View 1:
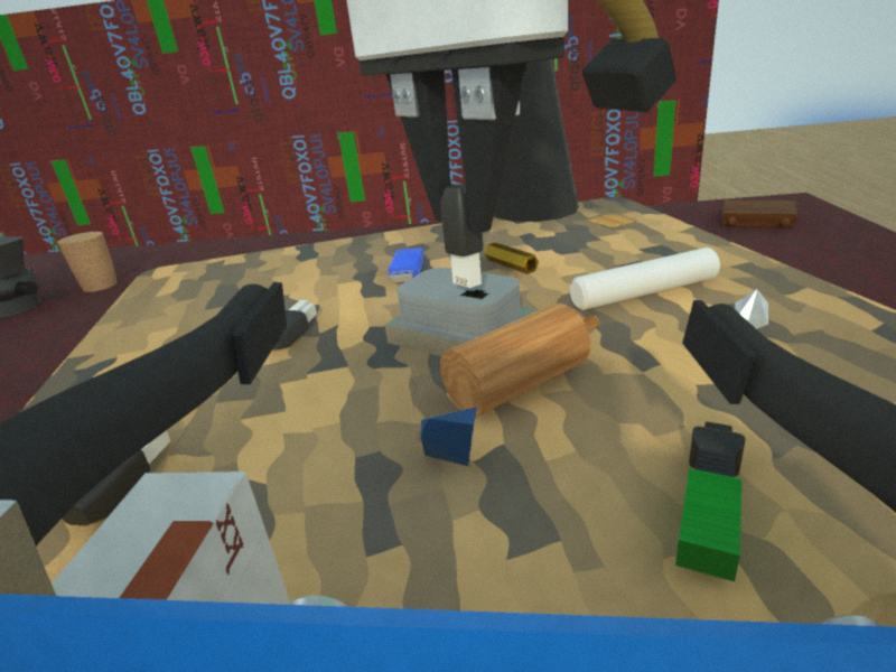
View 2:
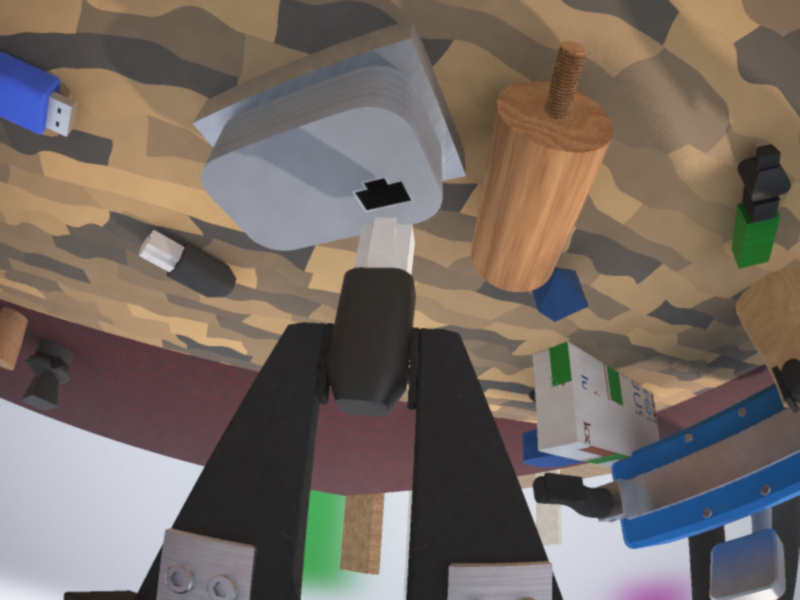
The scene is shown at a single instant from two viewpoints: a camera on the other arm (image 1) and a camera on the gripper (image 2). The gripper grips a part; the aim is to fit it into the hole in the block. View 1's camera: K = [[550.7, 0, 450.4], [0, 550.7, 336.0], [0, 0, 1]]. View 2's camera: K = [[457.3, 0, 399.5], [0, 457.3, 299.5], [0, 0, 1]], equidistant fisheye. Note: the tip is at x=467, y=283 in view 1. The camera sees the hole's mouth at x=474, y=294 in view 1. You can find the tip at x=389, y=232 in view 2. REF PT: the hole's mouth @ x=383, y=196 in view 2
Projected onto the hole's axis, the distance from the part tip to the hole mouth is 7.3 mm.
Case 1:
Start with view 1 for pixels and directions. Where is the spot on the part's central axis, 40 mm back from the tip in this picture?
x=459, y=193
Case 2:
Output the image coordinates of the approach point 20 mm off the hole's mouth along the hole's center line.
x=471, y=253
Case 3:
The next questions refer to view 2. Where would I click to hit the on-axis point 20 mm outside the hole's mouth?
x=375, y=264
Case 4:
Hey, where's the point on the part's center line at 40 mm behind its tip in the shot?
x=364, y=393
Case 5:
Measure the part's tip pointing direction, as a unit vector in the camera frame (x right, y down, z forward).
[0.10, -0.83, 0.54]
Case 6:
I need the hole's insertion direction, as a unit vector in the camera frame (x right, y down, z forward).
[0.06, -0.86, 0.51]
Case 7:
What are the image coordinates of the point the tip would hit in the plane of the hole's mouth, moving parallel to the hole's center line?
x=391, y=210
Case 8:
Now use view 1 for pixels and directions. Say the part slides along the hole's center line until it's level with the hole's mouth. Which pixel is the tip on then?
x=468, y=298
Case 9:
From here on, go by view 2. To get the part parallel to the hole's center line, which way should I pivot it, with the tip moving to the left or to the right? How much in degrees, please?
Left, 3°
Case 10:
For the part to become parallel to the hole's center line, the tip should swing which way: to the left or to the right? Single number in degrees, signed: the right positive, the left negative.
-3
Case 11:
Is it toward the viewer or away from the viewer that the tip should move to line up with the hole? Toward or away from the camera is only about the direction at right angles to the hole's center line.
Toward
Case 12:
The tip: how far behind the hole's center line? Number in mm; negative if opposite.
5
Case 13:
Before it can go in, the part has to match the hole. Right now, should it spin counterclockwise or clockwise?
counterclockwise
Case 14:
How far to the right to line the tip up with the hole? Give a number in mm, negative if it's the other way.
-2
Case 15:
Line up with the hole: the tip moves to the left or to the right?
Left
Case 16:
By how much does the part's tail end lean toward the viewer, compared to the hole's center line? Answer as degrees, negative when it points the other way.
2
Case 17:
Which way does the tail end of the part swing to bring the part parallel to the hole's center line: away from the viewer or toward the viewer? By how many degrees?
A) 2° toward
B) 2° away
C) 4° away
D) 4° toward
B
